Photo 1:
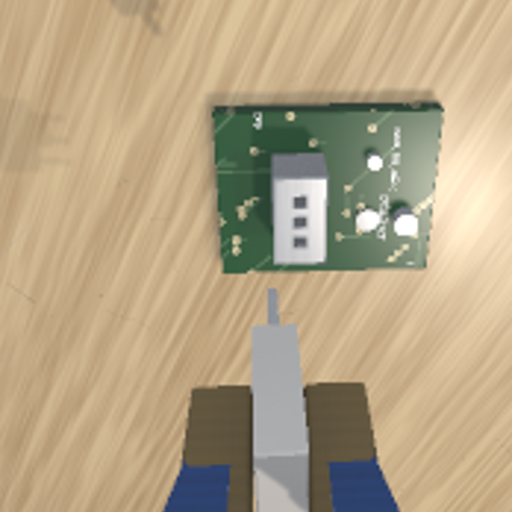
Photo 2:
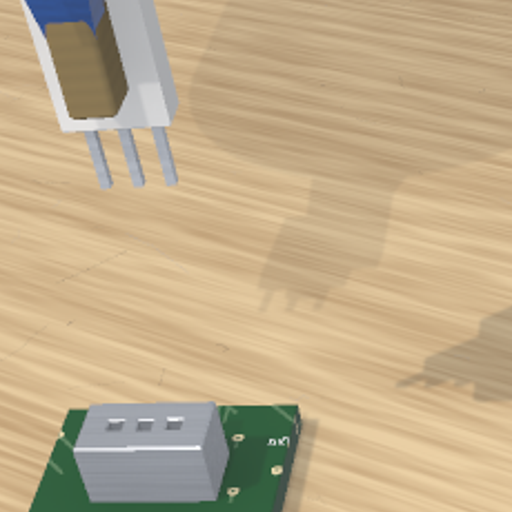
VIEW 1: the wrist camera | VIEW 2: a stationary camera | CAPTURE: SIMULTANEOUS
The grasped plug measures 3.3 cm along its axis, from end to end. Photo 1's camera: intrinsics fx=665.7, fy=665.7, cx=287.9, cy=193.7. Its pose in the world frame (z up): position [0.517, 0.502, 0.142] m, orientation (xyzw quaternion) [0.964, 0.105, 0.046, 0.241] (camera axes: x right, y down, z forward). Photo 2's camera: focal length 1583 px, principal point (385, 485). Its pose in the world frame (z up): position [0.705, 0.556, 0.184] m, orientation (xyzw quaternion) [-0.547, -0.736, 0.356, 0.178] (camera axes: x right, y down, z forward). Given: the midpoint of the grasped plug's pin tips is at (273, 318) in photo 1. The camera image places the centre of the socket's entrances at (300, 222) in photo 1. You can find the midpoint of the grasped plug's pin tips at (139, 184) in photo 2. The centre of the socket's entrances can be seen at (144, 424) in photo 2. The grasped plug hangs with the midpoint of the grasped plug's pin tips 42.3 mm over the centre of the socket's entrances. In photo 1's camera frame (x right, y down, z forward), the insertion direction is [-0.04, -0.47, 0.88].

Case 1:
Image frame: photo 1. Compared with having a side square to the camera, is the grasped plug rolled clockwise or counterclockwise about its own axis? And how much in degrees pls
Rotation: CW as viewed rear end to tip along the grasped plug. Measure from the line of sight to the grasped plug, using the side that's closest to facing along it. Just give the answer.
Clockwise, 1 degree

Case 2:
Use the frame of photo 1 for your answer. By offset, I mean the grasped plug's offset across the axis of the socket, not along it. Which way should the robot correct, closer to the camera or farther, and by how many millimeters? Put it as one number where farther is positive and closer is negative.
+8 mm
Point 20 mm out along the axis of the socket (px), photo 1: (305, 276)
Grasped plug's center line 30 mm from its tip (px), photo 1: (281, 481)
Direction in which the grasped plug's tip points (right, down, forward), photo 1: [-0.05, -0.47, 0.88]
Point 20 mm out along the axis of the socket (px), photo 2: (114, 329)
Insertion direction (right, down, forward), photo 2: [0.13, 0.72, 0.68]
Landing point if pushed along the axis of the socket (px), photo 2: (198, 397)
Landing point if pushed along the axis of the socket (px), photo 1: (269, 191)
